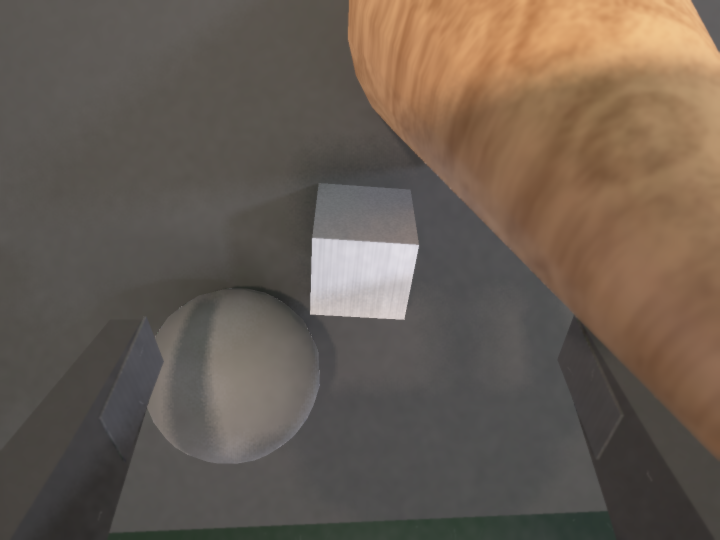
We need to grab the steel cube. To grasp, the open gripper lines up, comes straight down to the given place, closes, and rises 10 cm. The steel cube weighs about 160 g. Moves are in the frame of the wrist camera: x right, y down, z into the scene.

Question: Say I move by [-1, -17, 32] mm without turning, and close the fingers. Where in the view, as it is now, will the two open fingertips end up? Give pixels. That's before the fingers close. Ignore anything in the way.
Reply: [198, 263] and [516, 262]

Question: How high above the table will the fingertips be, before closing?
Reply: 21 mm

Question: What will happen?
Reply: It's held firmly, and lifts cleanly.

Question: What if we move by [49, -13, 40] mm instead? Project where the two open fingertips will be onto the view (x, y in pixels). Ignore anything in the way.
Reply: [375, 276] and [676, 274]

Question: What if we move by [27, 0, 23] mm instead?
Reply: [292, 327] and [631, 326]

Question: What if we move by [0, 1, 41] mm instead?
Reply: [211, 324] and [509, 322]

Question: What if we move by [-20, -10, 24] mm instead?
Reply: [116, 287] and [453, 286]

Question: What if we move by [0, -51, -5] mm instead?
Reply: [145, 96] and [575, 94]

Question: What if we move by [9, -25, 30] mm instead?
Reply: [231, 235] and [553, 233]

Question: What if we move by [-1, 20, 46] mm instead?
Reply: [212, 382] and [500, 380]
